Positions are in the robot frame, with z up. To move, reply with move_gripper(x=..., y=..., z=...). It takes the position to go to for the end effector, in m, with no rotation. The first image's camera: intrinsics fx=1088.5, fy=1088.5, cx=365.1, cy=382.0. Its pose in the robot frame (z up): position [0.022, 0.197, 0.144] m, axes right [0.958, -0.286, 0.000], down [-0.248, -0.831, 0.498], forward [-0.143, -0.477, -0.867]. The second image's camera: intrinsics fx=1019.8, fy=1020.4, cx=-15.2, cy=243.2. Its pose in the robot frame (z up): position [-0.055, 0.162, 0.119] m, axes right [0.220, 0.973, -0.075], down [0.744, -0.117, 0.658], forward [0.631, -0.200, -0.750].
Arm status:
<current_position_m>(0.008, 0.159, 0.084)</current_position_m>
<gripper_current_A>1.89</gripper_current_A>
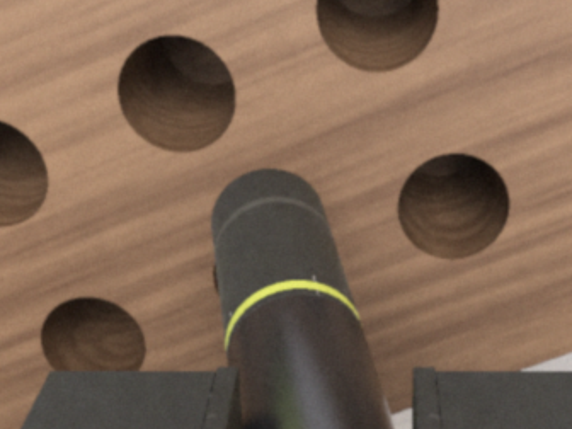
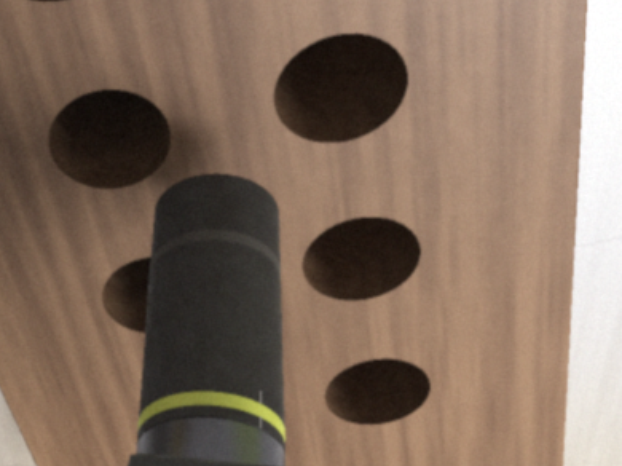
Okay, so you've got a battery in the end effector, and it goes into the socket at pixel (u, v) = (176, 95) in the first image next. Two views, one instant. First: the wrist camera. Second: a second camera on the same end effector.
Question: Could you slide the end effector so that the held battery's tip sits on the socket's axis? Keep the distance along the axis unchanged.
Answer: move_gripper(x=0.002, y=0.171, z=0.084)
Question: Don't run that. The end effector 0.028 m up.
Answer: move_gripper(x=0.008, y=0.159, z=0.112)
